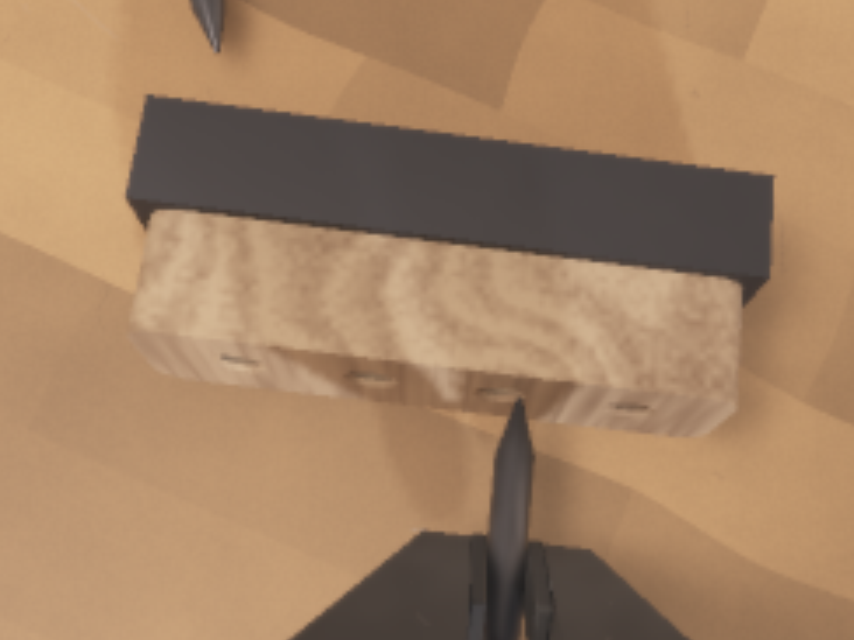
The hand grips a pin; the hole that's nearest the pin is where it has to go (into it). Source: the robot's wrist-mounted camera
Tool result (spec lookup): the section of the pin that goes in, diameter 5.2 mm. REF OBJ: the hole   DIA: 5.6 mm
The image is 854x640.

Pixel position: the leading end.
(519, 398)
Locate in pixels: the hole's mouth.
(500, 395)
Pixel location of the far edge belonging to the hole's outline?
(500, 400)
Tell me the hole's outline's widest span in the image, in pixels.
43
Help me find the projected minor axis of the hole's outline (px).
11
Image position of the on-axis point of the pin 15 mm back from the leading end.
(510, 510)
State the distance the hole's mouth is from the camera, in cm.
13.8 cm
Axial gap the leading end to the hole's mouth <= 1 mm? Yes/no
Yes
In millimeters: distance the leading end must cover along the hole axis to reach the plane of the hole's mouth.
0.2 mm
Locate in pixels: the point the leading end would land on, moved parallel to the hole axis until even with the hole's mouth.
(519, 397)
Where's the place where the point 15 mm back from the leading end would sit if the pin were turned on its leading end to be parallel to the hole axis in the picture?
(508, 512)
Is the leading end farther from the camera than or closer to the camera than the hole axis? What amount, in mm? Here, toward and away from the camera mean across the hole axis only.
0.0 mm
